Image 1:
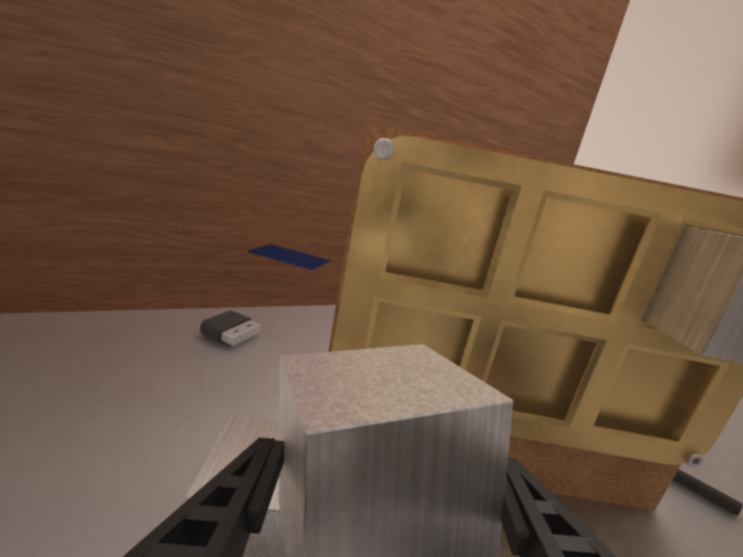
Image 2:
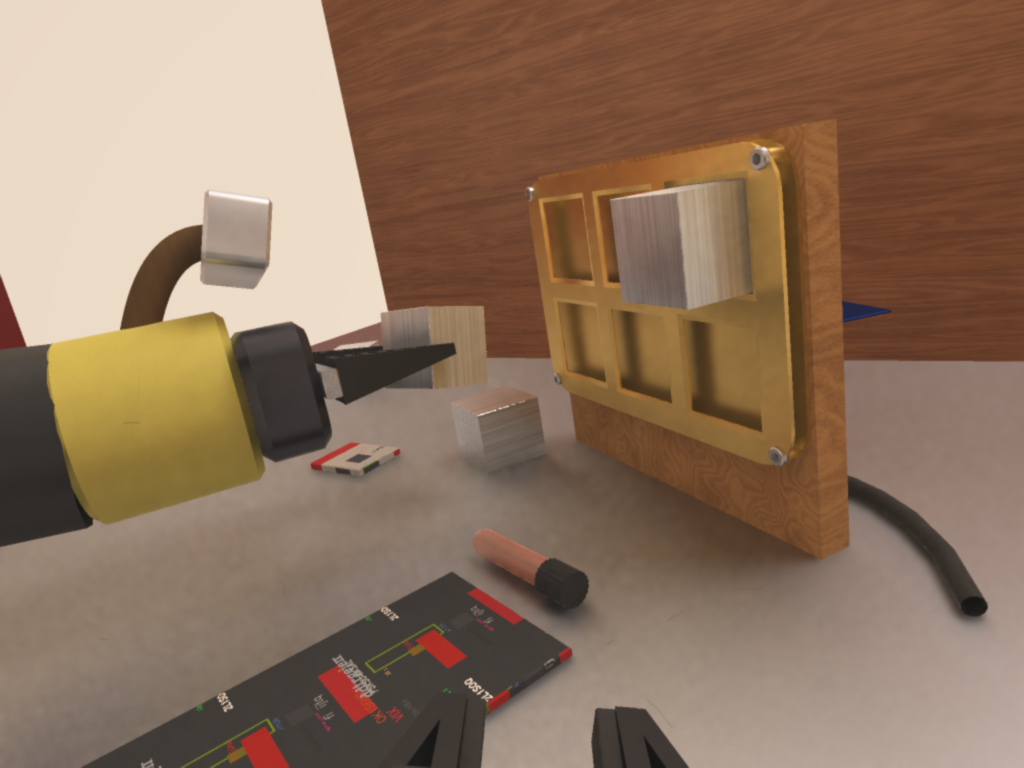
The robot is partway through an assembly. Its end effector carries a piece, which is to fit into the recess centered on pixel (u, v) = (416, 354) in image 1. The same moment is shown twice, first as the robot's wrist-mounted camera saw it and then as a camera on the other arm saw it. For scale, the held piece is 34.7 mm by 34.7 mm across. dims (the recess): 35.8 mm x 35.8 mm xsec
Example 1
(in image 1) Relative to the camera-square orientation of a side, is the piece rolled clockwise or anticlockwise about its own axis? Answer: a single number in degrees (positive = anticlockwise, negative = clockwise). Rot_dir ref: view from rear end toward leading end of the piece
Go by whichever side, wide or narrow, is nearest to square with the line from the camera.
-30

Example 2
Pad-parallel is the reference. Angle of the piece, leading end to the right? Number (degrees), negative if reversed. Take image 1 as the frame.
-22

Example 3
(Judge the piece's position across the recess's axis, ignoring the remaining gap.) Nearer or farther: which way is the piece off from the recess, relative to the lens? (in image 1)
Nearer

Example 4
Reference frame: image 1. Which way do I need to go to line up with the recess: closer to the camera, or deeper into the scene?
Deeper into the scene.

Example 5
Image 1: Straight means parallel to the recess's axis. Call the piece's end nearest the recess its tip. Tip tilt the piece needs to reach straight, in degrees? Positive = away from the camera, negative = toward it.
-9°

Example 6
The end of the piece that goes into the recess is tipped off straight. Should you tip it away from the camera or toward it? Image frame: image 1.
toward

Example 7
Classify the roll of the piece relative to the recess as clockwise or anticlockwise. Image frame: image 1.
anticlockwise

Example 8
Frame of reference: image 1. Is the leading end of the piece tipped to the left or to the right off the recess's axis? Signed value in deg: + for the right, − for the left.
-23

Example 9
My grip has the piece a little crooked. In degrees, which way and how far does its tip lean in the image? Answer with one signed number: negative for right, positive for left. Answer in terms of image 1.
23°
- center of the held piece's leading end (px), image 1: (353, 419)
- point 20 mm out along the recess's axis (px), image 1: (421, 384)
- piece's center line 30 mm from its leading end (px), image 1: (410, 511)
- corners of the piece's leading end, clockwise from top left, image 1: (279, 355), (422, 343), (415, 472), (278, 502)
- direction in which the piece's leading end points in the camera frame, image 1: [-0.35, -0.13, 0.93]
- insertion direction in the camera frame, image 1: [0.04, -0.30, 0.95]
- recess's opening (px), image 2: (579, 341)
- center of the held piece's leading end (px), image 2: (460, 346)
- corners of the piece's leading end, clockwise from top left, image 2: (435, 311), (483, 306), (488, 383), (439, 383)
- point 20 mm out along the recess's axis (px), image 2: (542, 351)
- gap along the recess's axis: 51 mm
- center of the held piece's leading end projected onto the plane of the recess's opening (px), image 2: (555, 321)
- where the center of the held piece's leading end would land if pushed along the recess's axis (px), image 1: (365, 326)
